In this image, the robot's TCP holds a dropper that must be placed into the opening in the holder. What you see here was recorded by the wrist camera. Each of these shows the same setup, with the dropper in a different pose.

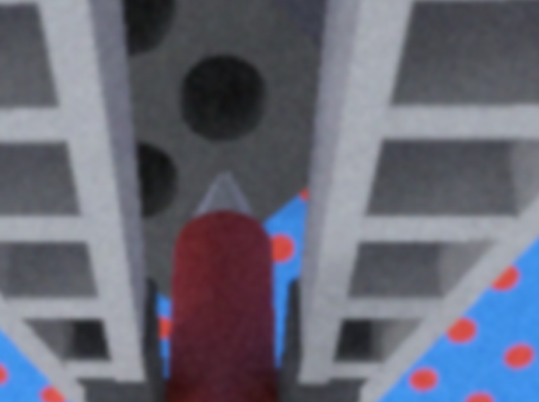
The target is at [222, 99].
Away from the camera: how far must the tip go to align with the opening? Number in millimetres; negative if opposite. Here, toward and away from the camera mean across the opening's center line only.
-8.2
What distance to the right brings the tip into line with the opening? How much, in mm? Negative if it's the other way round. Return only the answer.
-0.4

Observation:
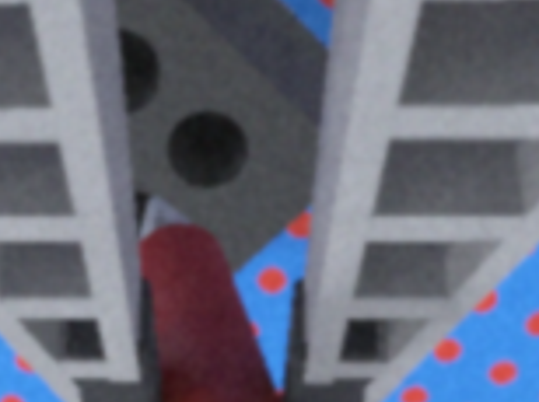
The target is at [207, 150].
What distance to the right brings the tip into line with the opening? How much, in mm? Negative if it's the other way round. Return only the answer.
7.3

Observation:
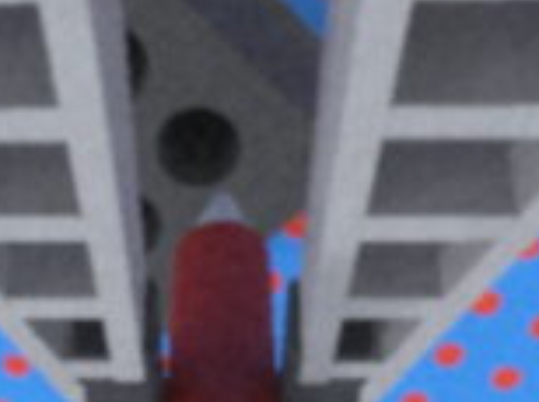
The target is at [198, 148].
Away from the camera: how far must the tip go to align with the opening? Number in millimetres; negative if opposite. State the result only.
-3.0
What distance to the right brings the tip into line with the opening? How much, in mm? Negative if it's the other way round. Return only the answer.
-3.9

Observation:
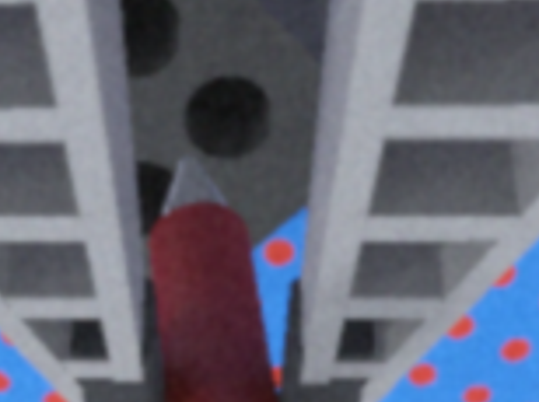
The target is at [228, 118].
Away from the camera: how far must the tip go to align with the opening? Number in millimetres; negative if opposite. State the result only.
-1.9
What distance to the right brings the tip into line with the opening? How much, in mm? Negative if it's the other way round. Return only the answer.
6.0

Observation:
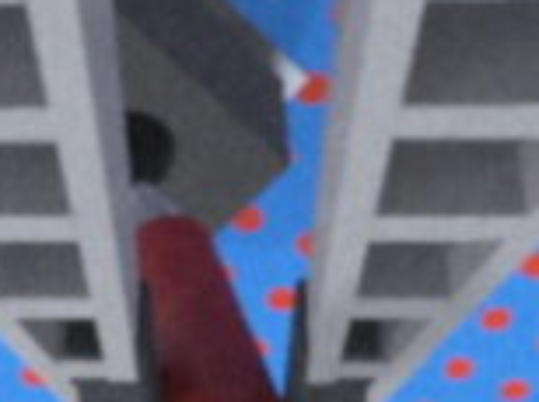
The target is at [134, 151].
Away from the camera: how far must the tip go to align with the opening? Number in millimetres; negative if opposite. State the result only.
1.0
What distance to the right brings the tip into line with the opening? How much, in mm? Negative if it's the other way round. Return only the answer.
-1.5

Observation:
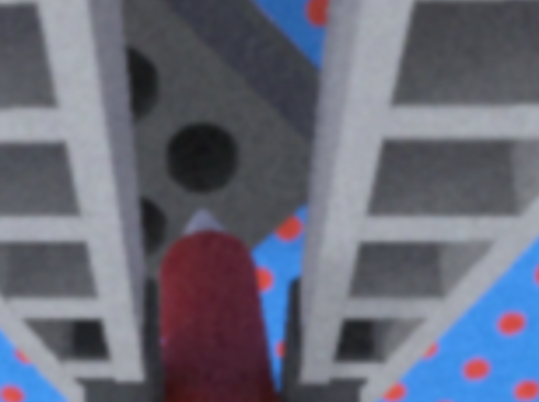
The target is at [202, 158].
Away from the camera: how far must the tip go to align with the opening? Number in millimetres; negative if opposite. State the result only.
4.8
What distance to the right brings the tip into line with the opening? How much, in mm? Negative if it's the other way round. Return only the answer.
-0.2

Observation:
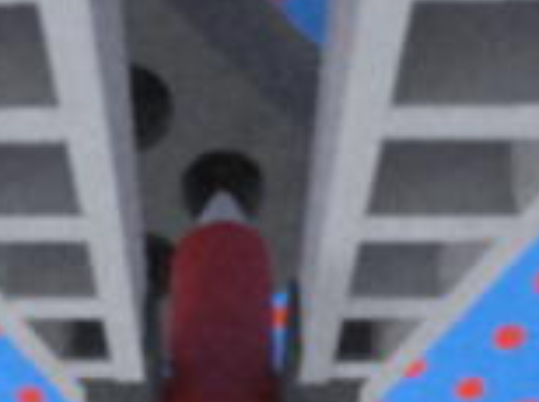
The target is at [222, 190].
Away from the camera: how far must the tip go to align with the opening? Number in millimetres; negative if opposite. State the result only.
0.0
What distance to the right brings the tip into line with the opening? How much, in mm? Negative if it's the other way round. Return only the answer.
0.0
